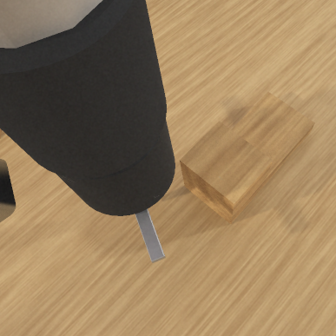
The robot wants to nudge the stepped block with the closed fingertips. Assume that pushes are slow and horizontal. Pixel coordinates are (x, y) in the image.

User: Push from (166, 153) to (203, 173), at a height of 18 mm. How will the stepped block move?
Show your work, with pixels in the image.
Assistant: In the image, it goes mostly right.
The center of mass is at (240, 160).
The push's line passes below the center of mass.
Pushing right, below the center of mass, turns it counterclockwise.
Answer: It slides, and turns counterclockwise by about 15° (seen from above).
